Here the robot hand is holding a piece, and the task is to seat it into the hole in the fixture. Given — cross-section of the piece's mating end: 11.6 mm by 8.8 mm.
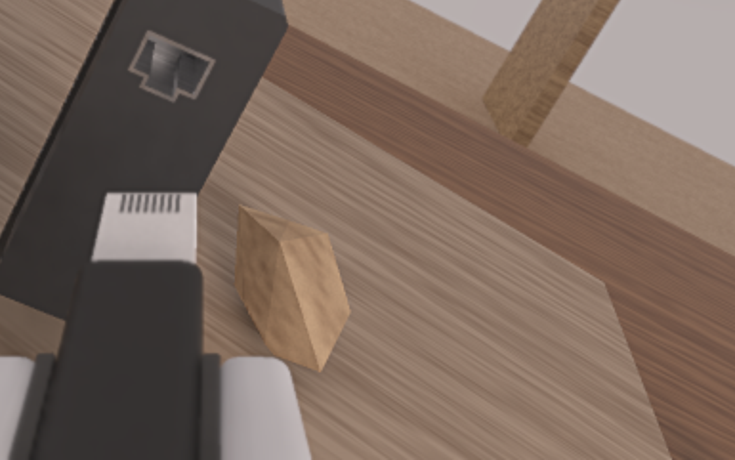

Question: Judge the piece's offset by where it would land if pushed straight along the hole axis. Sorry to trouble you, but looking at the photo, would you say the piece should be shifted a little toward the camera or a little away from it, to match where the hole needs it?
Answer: toward

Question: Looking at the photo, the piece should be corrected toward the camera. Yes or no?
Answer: Yes

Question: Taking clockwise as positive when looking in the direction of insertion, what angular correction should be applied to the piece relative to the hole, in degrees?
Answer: 26°

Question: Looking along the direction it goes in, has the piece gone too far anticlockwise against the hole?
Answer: Yes

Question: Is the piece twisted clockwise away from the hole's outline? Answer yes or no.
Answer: No
